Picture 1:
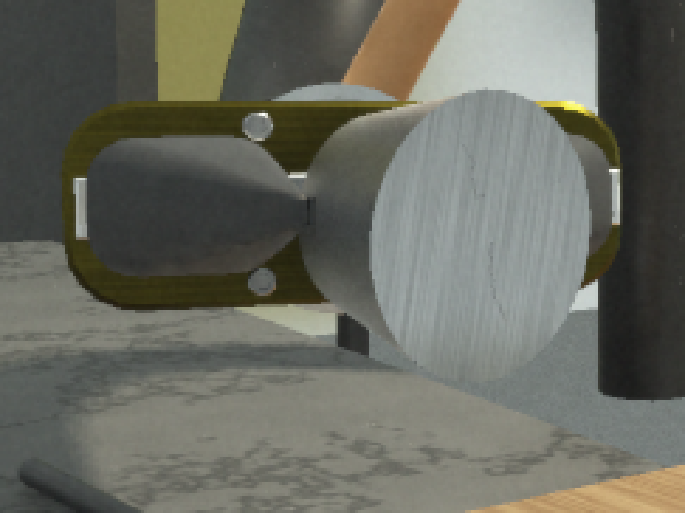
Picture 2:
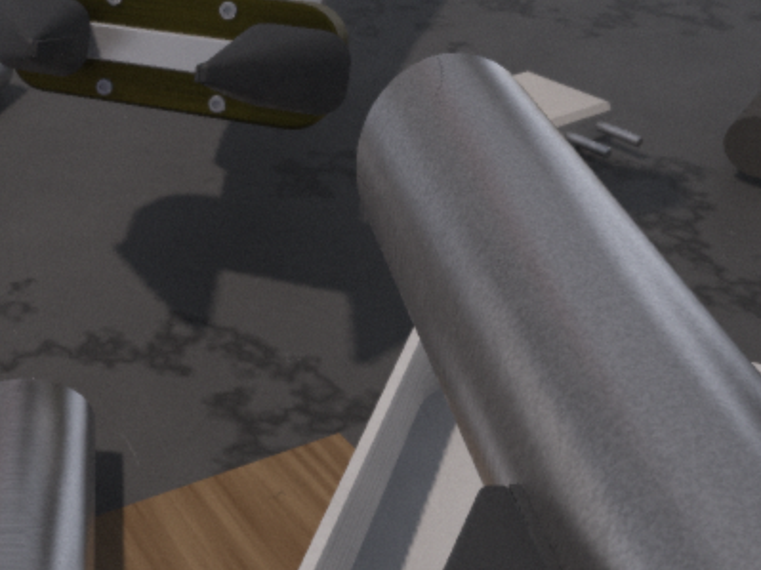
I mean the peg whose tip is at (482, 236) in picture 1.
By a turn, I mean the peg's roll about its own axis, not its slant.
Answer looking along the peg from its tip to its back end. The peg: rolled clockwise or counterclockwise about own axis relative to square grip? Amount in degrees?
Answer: 9.5 degrees clockwise
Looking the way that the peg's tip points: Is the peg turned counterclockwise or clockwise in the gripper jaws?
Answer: counterclockwise
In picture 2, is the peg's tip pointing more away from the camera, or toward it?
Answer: away
